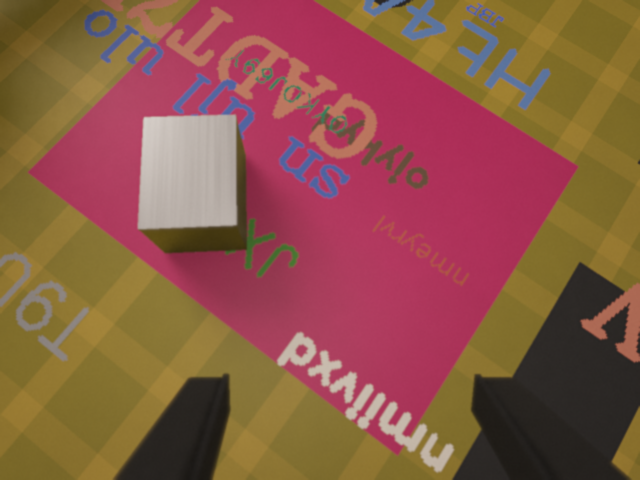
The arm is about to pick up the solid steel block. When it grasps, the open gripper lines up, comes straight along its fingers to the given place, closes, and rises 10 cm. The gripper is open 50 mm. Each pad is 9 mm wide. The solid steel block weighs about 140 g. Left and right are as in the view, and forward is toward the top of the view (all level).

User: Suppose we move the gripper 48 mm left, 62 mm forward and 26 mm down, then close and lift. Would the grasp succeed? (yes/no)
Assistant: yes

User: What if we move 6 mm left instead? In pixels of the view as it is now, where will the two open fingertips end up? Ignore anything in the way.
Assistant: [202, 392] and [445, 392]

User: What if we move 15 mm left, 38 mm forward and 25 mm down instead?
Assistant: [194, 245] and [375, 246]

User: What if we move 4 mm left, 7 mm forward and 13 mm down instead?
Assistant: [221, 357] and [434, 357]

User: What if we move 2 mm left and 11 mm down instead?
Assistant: [229, 391] and [449, 390]

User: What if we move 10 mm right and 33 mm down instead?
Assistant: [285, 389] and [468, 389]

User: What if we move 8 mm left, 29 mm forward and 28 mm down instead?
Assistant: [221, 278] and [400, 279]
